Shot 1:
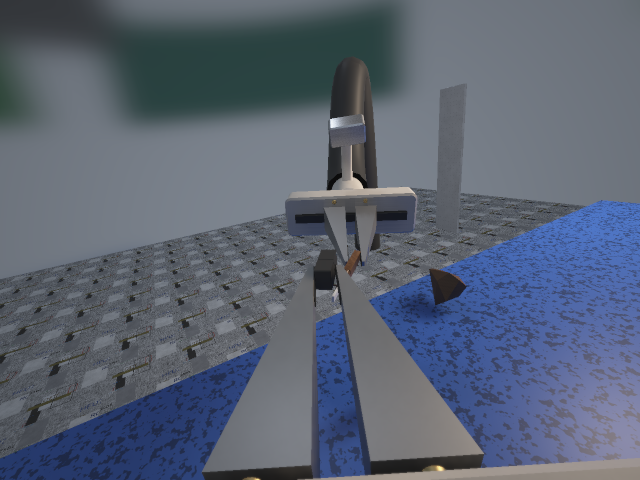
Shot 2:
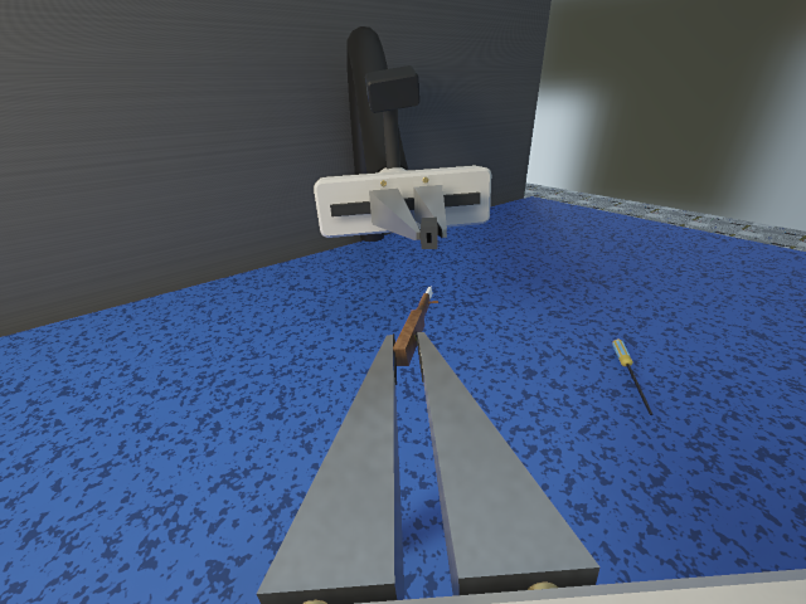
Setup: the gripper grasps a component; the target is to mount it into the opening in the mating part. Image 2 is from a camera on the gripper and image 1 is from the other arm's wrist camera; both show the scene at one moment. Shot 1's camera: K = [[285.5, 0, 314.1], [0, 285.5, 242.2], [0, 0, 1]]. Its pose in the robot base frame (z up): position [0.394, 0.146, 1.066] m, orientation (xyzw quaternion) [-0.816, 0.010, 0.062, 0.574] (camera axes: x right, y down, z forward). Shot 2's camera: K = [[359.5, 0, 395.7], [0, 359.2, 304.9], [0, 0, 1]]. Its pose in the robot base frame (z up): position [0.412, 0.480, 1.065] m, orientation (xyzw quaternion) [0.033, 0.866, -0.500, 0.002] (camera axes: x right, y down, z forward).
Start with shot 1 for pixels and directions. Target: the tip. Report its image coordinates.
(332, 299)
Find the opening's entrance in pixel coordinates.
(329, 258)
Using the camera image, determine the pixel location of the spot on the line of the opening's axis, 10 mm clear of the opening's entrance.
(331, 250)
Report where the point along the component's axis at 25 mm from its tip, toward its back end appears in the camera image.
(343, 279)
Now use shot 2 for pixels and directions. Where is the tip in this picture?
(430, 290)
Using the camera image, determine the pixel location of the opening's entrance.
(429, 238)
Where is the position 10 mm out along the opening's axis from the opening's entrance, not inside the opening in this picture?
(428, 243)
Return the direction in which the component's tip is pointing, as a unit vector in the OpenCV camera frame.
[0.27, -0.45, 0.85]
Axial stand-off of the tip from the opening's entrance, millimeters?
0.3 mm
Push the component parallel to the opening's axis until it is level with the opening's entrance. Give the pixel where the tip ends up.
(430, 289)
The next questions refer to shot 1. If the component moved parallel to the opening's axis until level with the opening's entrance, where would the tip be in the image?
(332, 299)
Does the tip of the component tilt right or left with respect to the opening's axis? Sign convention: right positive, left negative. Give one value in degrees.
-10
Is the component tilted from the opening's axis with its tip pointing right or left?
left
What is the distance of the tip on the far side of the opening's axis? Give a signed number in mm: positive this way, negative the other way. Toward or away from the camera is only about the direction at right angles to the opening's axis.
28.3
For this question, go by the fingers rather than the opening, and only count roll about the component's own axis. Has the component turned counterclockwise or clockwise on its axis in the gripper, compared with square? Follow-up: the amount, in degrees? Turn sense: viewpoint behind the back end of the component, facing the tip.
Hard to tell from this view: somewhere between 14° clockwise and 21° counterclockwise. I'd look again from closer, or from another side.
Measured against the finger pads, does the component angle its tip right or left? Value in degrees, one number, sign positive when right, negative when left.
-17
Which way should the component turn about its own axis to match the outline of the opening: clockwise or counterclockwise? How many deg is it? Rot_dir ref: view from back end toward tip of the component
Hard to tell from this view: probably between 20° clockwise and 14° counterclockwise. A closer look or another angle would help.
